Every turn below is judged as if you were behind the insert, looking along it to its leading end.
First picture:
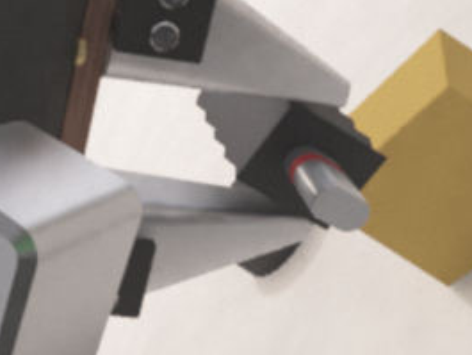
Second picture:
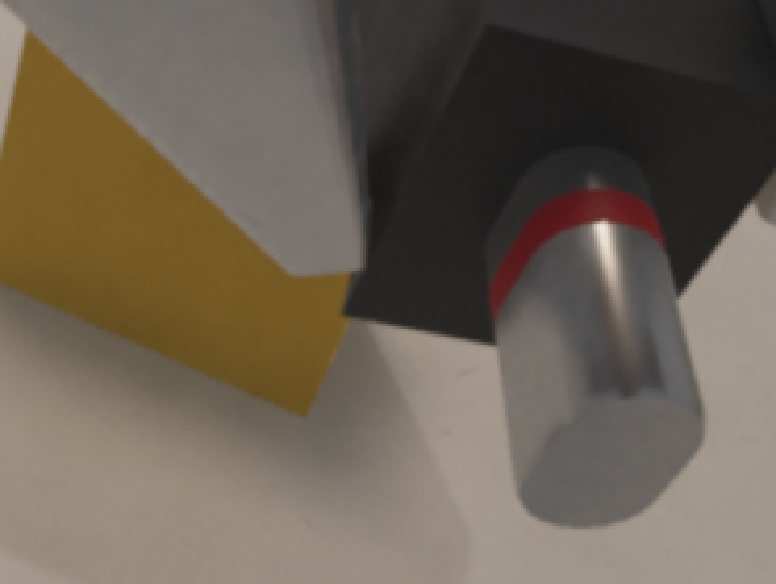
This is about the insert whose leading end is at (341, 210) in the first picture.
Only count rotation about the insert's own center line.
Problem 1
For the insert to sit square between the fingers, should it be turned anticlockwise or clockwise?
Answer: clockwise
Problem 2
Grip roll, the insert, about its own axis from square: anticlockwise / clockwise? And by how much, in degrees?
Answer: anticlockwise, 22°
